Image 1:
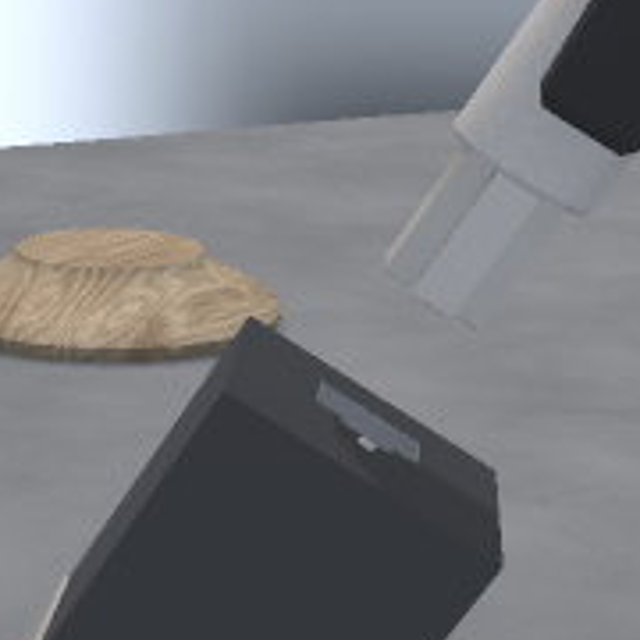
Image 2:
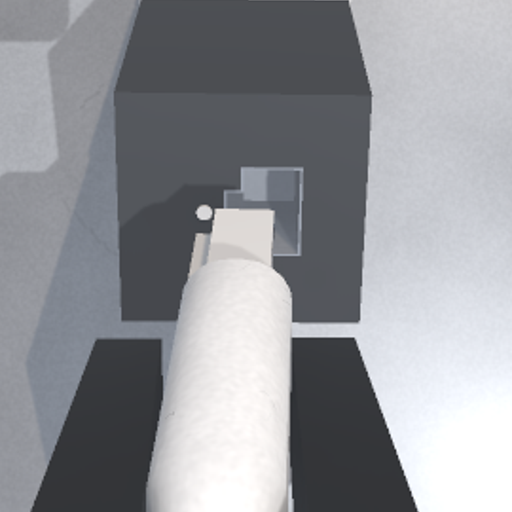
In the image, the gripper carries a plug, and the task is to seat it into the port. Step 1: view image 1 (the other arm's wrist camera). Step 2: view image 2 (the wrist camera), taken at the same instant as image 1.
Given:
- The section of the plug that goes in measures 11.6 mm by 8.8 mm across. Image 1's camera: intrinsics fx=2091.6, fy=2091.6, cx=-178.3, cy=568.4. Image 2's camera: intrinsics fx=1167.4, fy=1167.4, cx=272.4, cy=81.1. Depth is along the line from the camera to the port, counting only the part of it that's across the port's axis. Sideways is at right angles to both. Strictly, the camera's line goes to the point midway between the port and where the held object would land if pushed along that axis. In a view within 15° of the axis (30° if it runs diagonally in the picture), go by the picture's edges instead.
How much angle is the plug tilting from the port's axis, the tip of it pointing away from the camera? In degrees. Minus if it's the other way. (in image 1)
2

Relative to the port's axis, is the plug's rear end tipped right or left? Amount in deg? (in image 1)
0°

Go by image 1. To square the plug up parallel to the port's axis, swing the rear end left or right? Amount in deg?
0°

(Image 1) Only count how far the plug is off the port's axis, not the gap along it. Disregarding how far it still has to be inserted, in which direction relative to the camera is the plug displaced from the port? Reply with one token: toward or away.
toward
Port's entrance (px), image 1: (368, 422)
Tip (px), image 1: (431, 293)
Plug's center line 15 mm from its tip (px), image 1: (519, 171)
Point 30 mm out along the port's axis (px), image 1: (539, 190)
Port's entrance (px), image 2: (271, 212)
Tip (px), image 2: (244, 253)
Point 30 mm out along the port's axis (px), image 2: (274, 347)
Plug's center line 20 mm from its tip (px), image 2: (234, 353)
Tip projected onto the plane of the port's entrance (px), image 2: (245, 189)
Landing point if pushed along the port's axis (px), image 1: (342, 415)

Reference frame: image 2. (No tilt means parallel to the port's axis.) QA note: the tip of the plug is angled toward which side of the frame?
Right

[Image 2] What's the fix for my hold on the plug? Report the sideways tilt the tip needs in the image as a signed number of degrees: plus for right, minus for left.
-2°
